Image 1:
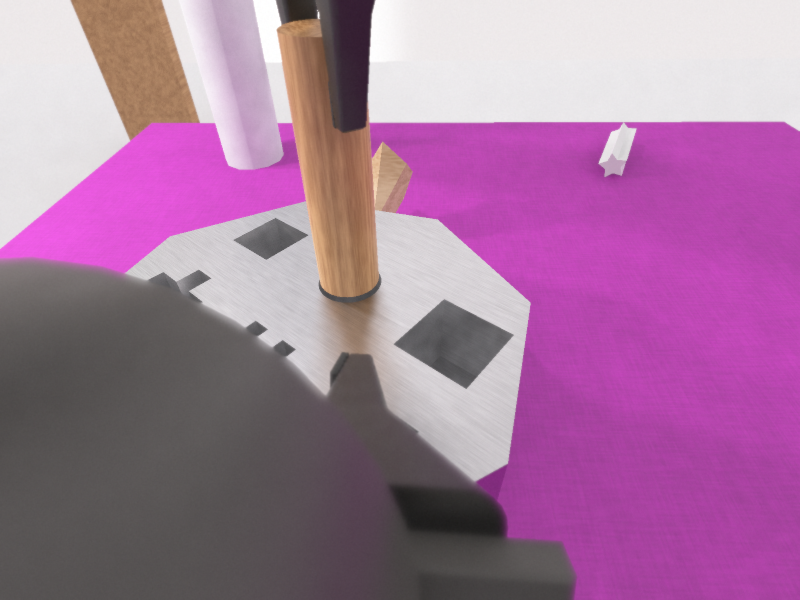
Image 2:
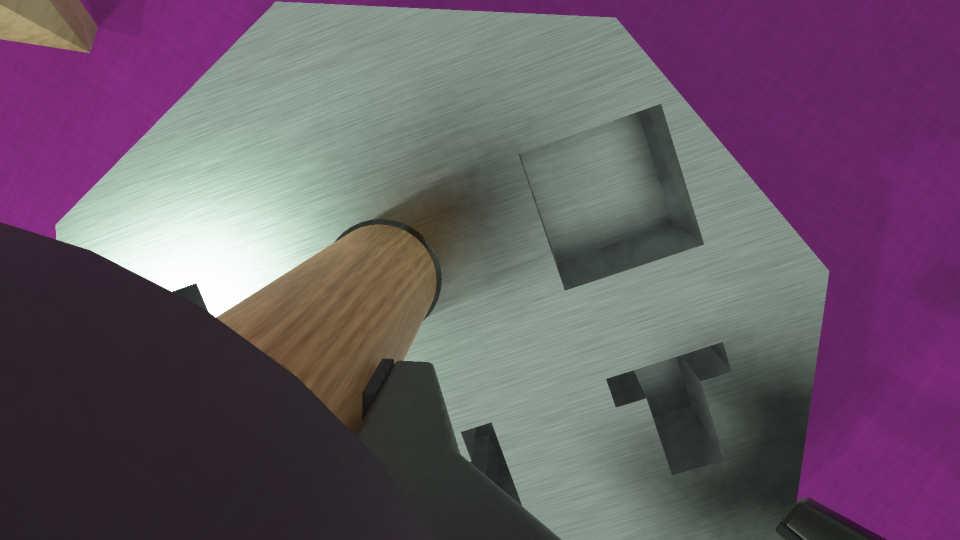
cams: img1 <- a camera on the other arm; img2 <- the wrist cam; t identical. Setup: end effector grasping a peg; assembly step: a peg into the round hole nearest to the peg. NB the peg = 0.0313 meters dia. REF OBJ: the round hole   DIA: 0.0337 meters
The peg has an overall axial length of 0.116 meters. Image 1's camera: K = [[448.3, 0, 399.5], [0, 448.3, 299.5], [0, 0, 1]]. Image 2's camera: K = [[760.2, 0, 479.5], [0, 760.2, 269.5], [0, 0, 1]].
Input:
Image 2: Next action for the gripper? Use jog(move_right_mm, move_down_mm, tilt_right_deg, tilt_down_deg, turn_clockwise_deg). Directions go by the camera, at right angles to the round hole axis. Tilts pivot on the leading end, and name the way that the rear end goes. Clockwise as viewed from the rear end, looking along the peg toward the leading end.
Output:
jog(0.0, 0.0, 0, 0, 0)
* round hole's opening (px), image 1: (350, 281)
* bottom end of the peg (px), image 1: (349, 277)
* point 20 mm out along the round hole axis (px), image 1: (346, 251)
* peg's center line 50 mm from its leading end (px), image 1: (339, 192)
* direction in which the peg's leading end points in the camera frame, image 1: [0.02, 0.74, 0.67]
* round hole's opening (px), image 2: (382, 278)
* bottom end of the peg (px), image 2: (380, 280)
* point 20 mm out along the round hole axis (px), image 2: (368, 293)
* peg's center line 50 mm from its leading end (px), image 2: (339, 326)
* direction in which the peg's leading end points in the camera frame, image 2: [0.05, -0.19, 0.98]
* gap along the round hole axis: 2.7 mm
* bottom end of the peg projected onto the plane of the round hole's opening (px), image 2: (382, 278)
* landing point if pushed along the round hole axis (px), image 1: (350, 281)
